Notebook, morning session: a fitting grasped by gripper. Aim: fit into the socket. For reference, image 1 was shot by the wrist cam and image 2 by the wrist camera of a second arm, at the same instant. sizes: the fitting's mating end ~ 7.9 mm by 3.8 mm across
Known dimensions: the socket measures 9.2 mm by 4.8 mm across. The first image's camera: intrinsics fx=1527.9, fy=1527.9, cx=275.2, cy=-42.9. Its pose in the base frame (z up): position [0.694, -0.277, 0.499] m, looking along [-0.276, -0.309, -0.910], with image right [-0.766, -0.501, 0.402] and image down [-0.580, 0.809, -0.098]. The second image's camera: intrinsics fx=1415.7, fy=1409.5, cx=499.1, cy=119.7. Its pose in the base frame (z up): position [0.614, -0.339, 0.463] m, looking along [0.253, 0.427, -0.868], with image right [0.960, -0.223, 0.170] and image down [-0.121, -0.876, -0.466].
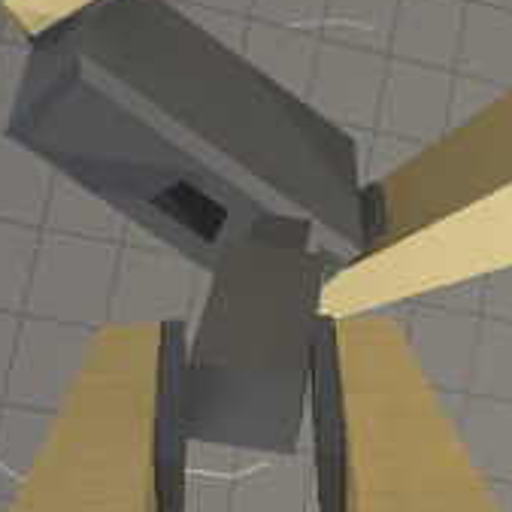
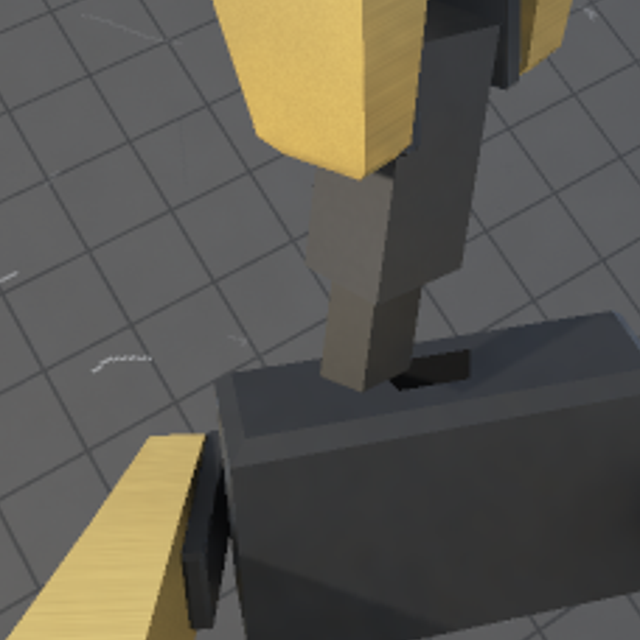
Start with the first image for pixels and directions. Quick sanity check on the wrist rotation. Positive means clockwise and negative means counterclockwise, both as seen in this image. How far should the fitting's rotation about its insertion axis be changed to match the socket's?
35°

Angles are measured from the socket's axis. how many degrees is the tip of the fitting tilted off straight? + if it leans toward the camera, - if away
-6°

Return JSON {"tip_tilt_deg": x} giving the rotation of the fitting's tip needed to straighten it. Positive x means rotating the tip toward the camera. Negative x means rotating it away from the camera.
{"tip_tilt_deg": 6}

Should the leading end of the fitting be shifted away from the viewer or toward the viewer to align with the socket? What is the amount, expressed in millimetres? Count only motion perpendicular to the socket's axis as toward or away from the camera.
2.1 mm away

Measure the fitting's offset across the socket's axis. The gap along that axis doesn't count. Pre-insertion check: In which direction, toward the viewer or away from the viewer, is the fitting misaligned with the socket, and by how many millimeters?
Toward the viewer, 2.1 mm
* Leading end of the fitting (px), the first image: (283, 231)
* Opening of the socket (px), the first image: (192, 209)
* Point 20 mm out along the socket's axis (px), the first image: (181, 327)
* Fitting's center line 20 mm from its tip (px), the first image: (259, 336)
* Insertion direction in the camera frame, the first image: [0.01, -0.44, 0.90]
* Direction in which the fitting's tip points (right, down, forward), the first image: [0.12, -0.33, 0.94]
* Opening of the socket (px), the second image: (428, 370)
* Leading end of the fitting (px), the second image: (369, 371)
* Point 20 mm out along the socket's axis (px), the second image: (421, 174)
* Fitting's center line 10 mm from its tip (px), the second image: (384, 267)
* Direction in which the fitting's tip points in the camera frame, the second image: [-0.15, 0.92, 0.37]
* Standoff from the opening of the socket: 6.1 mm
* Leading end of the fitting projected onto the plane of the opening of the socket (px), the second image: (373, 431)
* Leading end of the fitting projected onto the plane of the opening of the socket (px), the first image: (284, 198)
